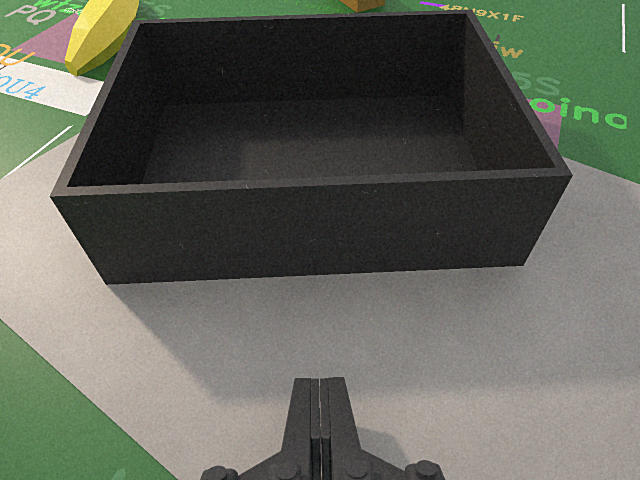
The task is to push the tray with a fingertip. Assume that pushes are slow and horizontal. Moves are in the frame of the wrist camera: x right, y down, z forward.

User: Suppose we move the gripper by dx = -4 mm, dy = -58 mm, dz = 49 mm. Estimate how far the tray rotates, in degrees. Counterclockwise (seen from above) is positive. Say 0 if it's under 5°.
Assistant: 0

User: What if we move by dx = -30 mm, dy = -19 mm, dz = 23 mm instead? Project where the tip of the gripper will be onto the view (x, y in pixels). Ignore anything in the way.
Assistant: (236, 321)
